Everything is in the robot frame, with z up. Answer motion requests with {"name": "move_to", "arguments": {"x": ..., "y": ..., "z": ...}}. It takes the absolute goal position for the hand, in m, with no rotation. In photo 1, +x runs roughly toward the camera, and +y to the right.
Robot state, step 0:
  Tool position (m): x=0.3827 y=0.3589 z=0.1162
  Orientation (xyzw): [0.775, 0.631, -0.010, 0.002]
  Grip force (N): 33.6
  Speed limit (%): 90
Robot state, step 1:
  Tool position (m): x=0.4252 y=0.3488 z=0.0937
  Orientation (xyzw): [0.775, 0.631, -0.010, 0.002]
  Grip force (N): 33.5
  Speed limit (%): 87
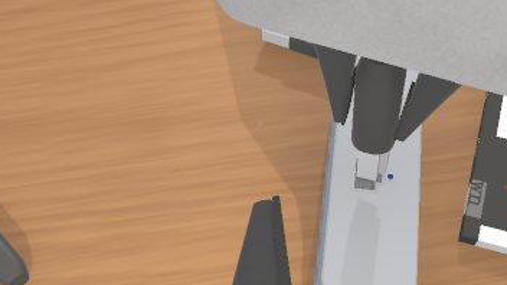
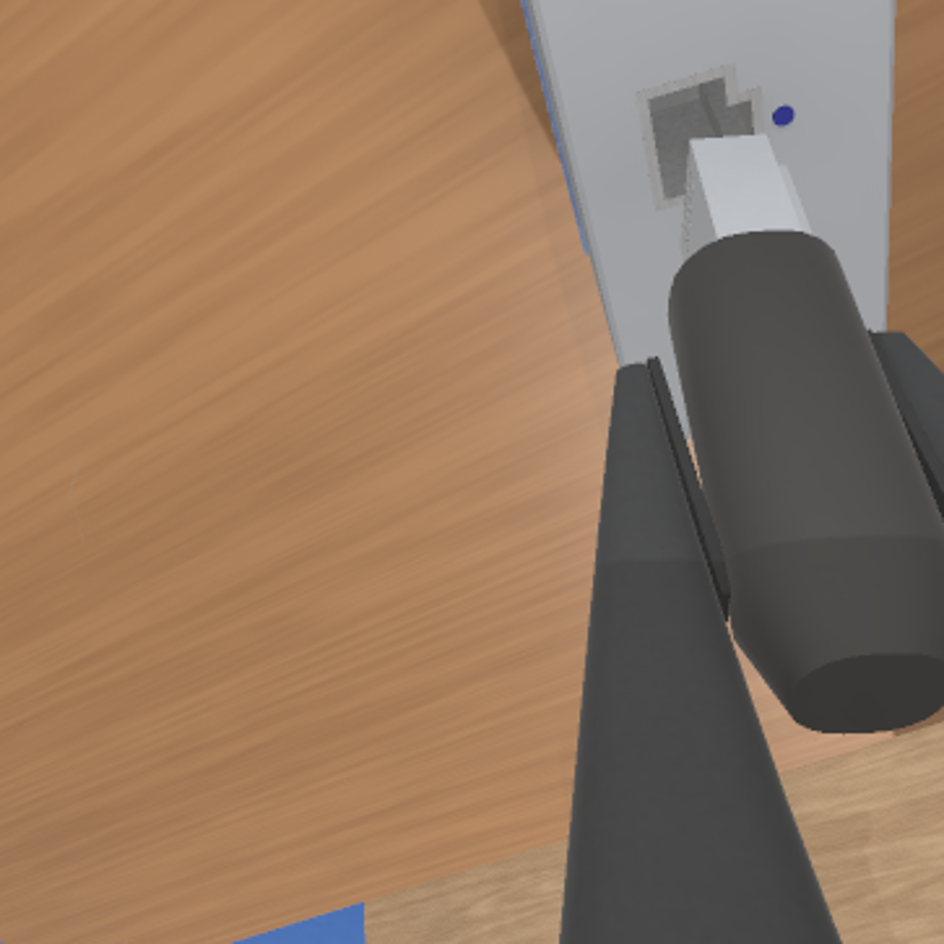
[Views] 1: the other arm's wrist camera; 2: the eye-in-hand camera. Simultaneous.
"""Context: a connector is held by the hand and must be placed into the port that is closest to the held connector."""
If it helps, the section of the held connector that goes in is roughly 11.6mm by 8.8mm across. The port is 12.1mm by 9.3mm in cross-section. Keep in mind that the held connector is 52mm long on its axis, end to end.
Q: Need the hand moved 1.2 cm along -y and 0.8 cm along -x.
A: {"name": "move_to", "arguments": {"x": 0.4172, "y": 0.3368, "z": 0.0937}}
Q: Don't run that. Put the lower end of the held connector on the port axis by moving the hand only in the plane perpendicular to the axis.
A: {"name": "move_to", "arguments": {"x": 0.4244, "y": 0.3480, "z": 0.0937}}
